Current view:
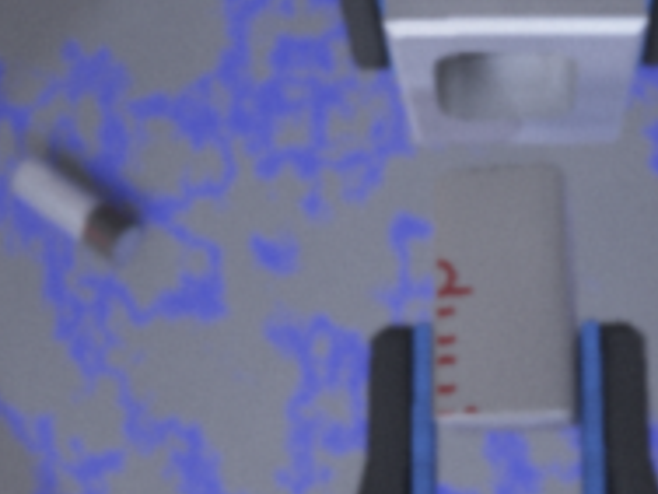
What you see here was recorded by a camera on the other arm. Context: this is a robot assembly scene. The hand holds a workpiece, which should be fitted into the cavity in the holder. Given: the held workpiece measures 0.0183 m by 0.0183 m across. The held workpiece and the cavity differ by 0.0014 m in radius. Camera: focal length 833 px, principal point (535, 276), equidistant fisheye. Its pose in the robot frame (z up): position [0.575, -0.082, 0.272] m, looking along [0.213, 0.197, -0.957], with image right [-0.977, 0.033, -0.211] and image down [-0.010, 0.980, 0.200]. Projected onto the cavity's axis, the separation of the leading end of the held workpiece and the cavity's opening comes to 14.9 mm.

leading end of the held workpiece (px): (505, 189)
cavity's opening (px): (505, 88)
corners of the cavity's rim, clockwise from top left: (428, 54), (581, 51), (572, 119), (441, 121)
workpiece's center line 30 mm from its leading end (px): (509, 395)
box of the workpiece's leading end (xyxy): [434, 161, 568, 214]
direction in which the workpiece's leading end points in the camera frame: [-0.03, -0.96, 0.28]
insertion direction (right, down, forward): [-0.02, -0.96, 0.27]
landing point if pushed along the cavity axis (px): (504, 99)

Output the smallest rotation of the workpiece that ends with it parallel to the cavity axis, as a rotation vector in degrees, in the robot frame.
[-1, 0, -1]

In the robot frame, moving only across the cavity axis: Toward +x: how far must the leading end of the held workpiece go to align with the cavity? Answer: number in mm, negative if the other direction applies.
-1

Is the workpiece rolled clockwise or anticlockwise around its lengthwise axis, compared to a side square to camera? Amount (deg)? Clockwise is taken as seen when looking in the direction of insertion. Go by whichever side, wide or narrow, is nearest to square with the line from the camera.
anticlockwise, 9 degrees

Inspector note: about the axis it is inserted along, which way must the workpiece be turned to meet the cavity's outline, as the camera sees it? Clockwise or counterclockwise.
clockwise

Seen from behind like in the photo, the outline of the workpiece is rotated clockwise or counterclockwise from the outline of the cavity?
counterclockwise

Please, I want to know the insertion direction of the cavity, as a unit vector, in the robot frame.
[0.08, -0.89, -0.45]

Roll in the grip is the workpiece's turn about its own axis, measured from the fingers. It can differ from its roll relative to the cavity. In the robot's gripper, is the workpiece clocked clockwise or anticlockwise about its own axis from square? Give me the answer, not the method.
anticlockwise

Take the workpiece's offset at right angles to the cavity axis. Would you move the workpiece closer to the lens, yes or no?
Yes

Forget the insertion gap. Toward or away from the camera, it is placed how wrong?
Too far away from the camera

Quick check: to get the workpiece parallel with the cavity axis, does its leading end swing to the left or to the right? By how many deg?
right, 1 degree
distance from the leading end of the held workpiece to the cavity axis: 3 mm
